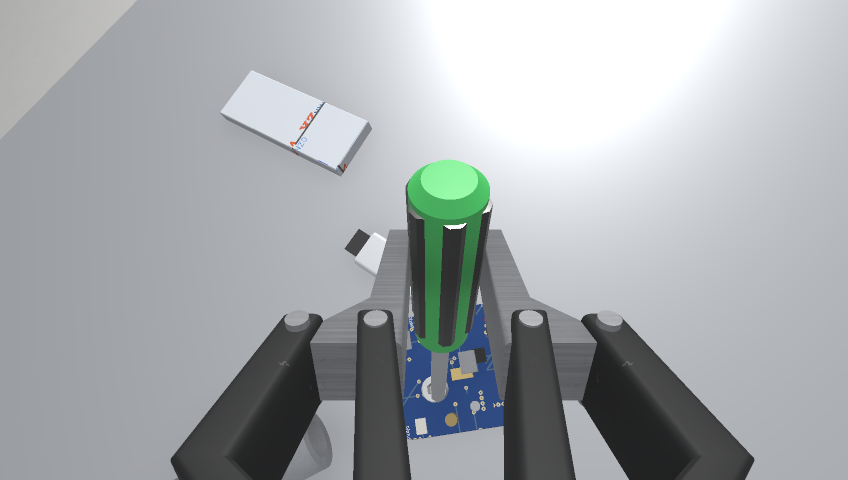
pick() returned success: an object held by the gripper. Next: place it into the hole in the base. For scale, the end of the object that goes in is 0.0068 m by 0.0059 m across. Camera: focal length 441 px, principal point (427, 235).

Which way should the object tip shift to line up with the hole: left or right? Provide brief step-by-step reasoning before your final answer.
Tip at (437, 395), hole at (433, 389)
Gap along the axis ≈ 8.3 mm
Pushed straight in, it lands at (440, 395)
Its miss has a component of 6.8 px right
Scale that way ≈ 2.03 px/mm
Offset = 6.8 / 2.03 = 3.3 mm
Answer: left

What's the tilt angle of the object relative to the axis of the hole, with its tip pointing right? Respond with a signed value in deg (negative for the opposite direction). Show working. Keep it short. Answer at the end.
Tip at (437, 395)
50 mm back along its center line: (440, 350)
If it were straight, that would be at (416, 399)
The difference has a component of 21.7 px right
At about 2.66 px/mm, that's 21.7 / 2.66 = 8.2 mm
Its back end leans asin(8.2 / 50) = 9° that way, so its tip points left
Answer: -9

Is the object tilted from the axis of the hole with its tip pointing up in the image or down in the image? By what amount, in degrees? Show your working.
Tip at (437, 395)
50 mm back along its center line: (440, 350)
If it were straight, that would be at (416, 399)
The difference has a component of 49.2 px up in the image
At about 2.82 px/mm, that's 49.2 / 2.82 = 17.4 mm
Its back end leans asin(17.4 / 50) = 20° that way, so its tip points down in the image
Answer: down, 20 deg

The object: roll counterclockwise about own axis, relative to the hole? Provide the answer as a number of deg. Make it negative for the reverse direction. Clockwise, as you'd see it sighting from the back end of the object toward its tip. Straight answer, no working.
-7

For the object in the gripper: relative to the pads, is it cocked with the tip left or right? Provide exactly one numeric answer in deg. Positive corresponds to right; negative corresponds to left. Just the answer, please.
0

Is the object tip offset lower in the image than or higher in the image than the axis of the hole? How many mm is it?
lower, 2.8 mm

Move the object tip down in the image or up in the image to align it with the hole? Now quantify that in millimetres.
up, 2.8 mm
